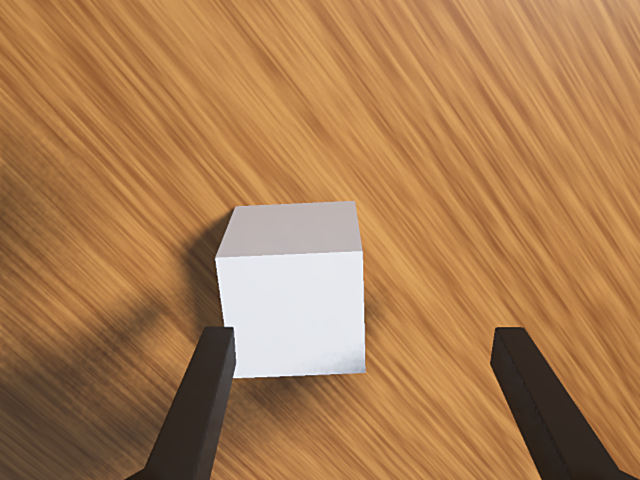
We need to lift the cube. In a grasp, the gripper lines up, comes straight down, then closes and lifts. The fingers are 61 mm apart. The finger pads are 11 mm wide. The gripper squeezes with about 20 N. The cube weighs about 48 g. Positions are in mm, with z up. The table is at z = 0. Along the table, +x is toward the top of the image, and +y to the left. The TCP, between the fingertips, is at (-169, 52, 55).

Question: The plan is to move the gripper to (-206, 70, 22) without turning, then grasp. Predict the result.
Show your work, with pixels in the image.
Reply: Open fingertips: (199, 386) and (392, 386)
Their height above the table: 22 mm
Way in: clear.
Between the pads: nothing. They close 9 mm to the side of it.
Answer: The fingers miss it, and close on air.

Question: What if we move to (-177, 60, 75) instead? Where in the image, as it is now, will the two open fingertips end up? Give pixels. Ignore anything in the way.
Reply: (187, 431) and (474, 432)

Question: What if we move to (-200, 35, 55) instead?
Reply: (309, 448) and (544, 448)

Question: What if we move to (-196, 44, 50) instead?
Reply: (274, 421) and (505, 422)

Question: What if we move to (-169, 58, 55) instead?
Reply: (210, 345) and (467, 346)
